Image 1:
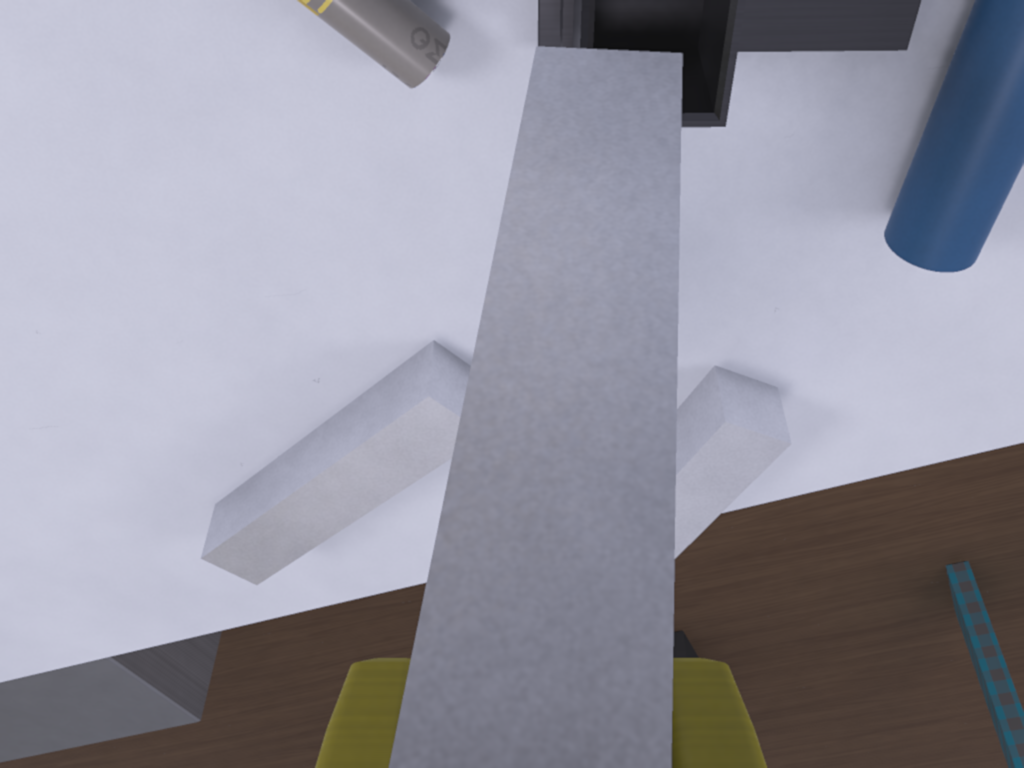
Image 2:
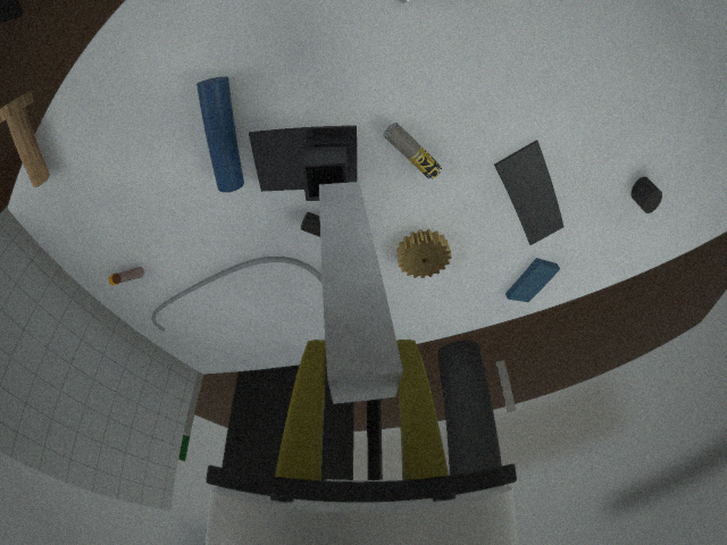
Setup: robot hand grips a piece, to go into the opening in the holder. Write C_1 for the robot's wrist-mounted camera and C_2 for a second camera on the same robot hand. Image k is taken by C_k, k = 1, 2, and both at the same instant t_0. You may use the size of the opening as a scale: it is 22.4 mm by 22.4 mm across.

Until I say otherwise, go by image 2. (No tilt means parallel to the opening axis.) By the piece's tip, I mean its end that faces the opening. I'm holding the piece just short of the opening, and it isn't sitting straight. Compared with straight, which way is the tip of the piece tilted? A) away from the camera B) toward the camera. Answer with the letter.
A
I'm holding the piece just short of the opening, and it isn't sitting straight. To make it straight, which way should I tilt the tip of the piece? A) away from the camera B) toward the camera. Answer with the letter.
B
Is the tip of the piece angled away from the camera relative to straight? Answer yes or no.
yes
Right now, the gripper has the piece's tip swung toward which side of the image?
Left
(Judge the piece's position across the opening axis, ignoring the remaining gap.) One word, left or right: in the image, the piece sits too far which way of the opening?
right
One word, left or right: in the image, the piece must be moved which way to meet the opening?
left
